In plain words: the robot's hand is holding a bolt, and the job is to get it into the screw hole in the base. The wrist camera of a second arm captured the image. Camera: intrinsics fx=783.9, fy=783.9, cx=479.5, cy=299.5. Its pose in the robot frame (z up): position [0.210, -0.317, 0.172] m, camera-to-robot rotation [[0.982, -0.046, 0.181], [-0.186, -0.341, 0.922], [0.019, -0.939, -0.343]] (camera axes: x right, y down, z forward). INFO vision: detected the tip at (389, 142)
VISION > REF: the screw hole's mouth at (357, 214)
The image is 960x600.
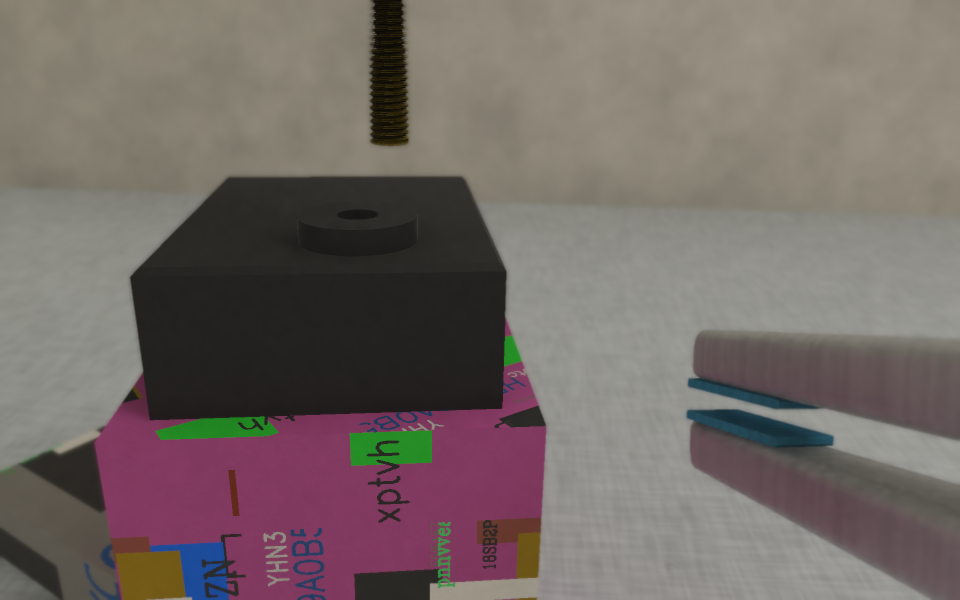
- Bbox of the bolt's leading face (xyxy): [369, 139, 409, 146]
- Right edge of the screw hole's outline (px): (378, 214)
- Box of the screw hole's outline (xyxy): [336, 209, 378, 219]
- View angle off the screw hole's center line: 76°
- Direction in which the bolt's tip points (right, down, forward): [-0.03, 0.93, 0.36]
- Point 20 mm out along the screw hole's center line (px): (353, 81)

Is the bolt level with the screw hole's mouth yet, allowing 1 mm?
No
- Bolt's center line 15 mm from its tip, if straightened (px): (387, 35)
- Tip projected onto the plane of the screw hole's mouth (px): (391, 220)

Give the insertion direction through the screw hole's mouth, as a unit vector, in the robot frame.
[0.00, 0.00, -1.00]

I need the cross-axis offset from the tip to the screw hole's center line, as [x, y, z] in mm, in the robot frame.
[-4.8, 4.1, 0.0]

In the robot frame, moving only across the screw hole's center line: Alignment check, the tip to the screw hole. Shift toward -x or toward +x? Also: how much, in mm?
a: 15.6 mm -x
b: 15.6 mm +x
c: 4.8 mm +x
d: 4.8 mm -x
d

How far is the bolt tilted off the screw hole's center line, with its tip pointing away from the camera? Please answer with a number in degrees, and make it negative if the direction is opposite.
1

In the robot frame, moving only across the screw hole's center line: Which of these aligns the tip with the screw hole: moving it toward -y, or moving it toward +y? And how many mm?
+y, 4.1 mm

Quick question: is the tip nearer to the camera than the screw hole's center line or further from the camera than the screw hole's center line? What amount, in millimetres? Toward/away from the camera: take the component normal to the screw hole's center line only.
Nearer, 3.9 mm

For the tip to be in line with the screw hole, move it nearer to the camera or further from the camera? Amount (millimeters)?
Further, 3.9 mm
